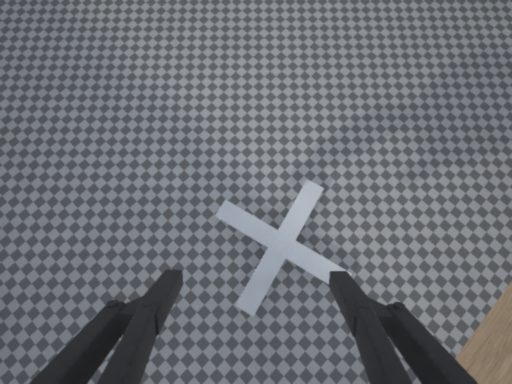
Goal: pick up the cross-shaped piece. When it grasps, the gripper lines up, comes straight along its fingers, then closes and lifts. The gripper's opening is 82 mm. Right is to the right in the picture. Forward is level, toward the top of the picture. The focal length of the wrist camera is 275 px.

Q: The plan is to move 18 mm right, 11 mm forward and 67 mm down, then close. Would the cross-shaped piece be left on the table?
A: Yes.

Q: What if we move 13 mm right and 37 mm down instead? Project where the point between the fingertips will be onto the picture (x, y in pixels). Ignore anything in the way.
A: (274, 274)

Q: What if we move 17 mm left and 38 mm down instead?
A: (231, 274)

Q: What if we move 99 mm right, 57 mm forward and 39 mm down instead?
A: (388, 195)

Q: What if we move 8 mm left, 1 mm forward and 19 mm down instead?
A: (243, 274)

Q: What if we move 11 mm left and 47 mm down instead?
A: (240, 274)

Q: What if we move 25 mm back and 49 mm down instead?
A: (256, 310)

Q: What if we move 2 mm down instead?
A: (255, 278)
